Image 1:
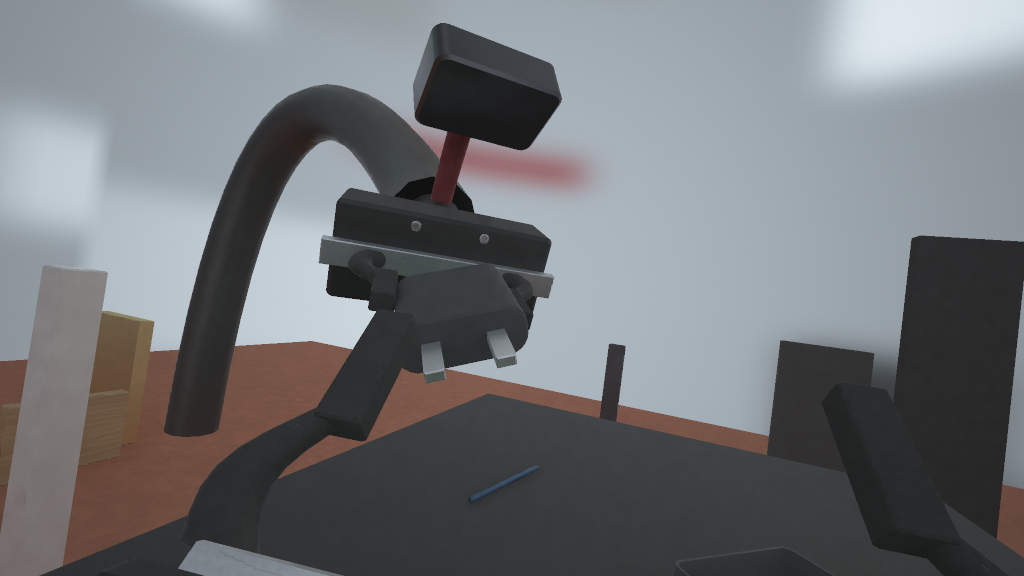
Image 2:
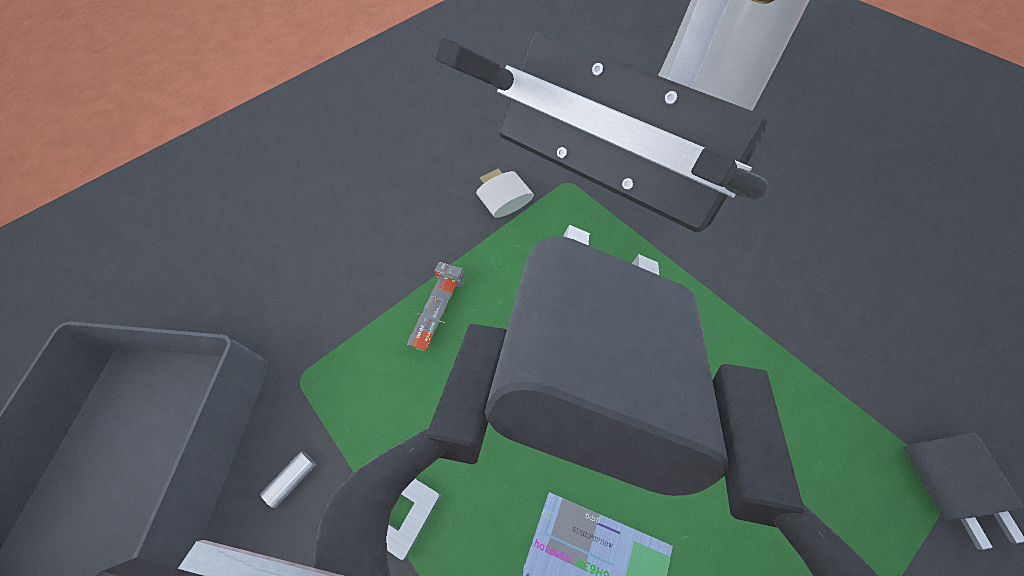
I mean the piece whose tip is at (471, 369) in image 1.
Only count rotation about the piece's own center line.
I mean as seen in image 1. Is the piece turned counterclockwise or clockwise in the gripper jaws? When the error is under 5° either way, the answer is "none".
counterclockwise
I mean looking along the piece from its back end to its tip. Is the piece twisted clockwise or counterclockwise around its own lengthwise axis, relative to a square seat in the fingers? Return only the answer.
clockwise
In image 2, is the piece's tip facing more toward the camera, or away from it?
away
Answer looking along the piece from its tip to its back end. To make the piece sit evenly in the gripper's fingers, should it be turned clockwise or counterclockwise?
clockwise
